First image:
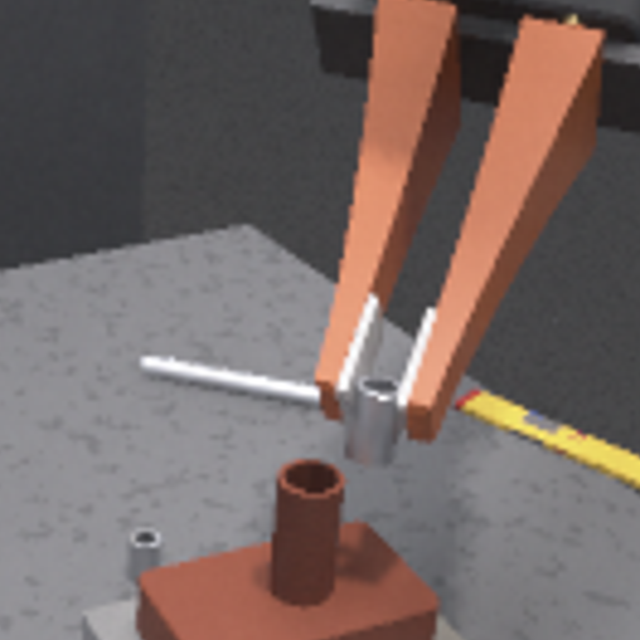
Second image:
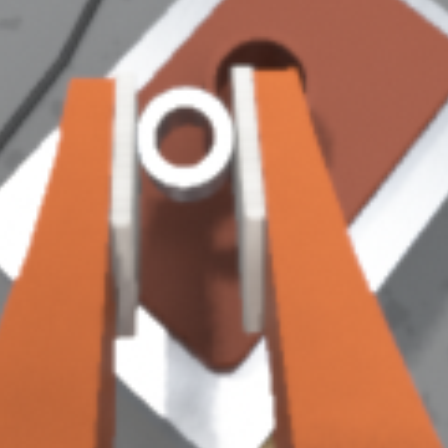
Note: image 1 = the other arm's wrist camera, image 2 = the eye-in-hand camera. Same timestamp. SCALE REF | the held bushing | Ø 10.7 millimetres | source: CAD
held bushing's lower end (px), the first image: [368, 455]
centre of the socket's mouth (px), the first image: [311, 477]
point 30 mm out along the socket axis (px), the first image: [324, 348]
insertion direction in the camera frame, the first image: [-0.09, 0.85, 0.53]
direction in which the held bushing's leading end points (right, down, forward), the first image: [-0.15, 0.89, 0.44]
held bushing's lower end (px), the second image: [188, 155]
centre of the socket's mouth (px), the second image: [260, 83]
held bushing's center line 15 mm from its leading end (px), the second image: [185, 137]
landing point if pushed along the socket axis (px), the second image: [188, 161]
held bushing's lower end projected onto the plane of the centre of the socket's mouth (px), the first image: [367, 466]
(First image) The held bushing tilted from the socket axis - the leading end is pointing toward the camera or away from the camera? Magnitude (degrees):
toward, 6°
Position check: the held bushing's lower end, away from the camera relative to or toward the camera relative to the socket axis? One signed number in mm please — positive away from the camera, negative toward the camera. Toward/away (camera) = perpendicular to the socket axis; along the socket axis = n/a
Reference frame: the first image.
7
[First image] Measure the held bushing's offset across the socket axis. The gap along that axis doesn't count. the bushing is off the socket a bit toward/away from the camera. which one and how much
away, 7 mm
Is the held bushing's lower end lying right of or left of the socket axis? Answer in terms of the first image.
right
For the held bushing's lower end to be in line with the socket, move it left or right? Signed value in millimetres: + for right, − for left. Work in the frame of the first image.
-11
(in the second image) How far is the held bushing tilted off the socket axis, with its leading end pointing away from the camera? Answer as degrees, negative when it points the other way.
6
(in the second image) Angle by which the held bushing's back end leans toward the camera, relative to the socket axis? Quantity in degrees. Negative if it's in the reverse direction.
6
